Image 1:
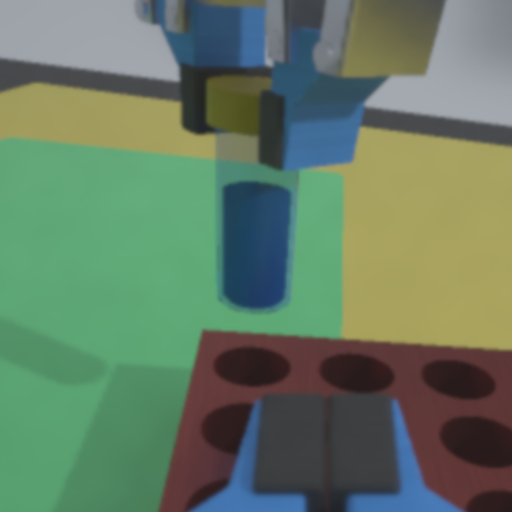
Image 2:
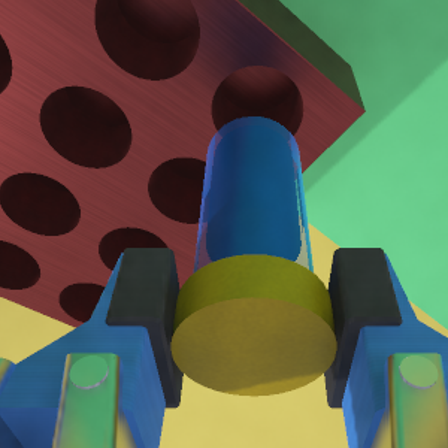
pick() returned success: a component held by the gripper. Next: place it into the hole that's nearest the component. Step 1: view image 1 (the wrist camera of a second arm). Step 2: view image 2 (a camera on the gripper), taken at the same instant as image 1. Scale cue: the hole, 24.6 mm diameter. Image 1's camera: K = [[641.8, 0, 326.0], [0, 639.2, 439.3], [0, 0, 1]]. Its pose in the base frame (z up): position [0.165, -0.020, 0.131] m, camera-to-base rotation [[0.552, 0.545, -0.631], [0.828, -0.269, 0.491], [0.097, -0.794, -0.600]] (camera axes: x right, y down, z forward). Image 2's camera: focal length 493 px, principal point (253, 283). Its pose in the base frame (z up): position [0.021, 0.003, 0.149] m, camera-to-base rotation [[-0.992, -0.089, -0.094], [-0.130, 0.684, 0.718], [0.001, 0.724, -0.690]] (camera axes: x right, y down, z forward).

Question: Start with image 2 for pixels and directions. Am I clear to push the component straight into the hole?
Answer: Yes. It's lined up and straight, so slide it straight in.
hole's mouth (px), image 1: (252, 365)
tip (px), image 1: (253, 299)
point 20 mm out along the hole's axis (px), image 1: (254, 307)
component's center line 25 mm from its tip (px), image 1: (256, 213)
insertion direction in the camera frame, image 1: [-0.10, 0.79, 0.60]
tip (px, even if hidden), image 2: (253, 157)
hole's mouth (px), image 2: (257, 112)
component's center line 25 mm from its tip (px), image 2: (253, 226)
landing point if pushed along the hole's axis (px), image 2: (253, 108)
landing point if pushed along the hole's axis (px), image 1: (251, 368)
